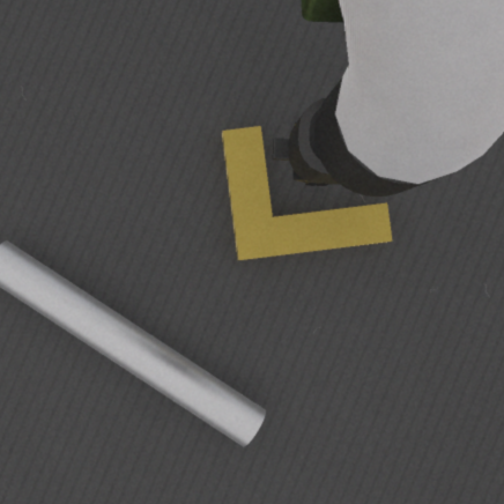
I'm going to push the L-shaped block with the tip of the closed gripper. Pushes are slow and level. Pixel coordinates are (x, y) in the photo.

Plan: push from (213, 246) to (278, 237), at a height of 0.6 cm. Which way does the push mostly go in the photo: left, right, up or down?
right

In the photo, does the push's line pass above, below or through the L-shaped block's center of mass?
Below it

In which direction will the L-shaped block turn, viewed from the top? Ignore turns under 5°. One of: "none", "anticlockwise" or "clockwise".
anticlockwise
